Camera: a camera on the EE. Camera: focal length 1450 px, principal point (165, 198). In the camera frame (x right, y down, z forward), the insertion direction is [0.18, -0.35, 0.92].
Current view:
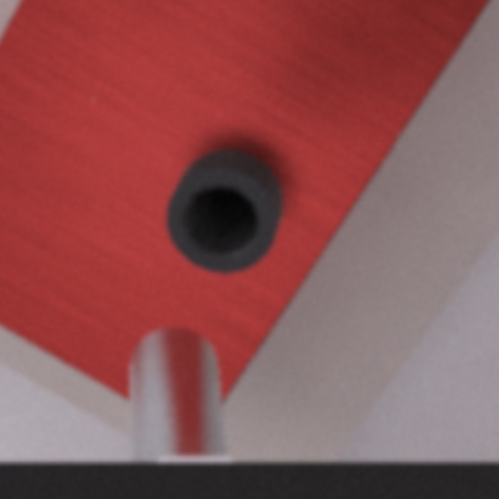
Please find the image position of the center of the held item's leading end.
(174, 366)
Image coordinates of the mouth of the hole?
(221, 221)
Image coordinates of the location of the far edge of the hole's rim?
(209, 252)
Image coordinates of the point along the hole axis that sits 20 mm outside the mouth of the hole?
(200, 272)
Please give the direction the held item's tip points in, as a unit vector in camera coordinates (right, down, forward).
[-0.02, -0.34, 0.94]
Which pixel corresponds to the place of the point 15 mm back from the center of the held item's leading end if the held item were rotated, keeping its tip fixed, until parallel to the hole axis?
(151, 425)
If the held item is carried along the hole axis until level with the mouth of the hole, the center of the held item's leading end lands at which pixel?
(230, 221)
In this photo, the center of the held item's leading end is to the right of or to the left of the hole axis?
right
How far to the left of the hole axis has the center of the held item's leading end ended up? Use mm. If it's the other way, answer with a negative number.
-1.3
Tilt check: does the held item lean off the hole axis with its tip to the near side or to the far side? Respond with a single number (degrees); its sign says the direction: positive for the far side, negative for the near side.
5
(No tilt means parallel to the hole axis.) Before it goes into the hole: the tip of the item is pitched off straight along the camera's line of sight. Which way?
Away from the lens
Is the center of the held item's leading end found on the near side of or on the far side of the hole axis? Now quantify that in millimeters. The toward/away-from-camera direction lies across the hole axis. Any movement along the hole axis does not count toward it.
0.6 mm to the near side
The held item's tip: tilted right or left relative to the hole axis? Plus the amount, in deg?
11° left
